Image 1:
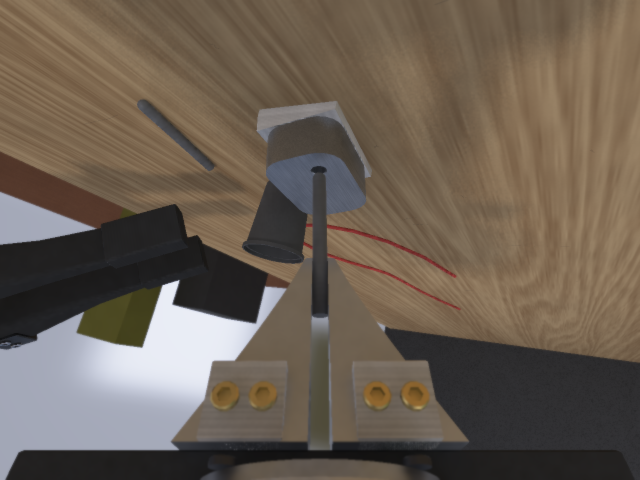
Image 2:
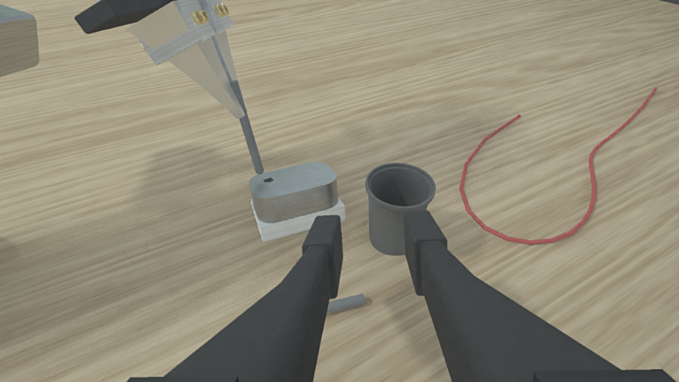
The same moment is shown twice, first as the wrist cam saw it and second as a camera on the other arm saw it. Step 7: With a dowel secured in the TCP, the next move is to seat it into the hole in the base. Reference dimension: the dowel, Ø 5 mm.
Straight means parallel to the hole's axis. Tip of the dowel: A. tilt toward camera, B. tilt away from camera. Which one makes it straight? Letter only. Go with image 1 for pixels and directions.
A
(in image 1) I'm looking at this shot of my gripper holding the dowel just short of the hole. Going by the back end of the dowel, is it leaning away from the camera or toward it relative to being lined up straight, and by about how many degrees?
Toward the camera, 6°
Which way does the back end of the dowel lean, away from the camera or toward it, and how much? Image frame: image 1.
Toward the camera, 6 degrees.
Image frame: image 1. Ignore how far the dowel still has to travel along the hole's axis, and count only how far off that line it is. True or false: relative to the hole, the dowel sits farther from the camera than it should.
False
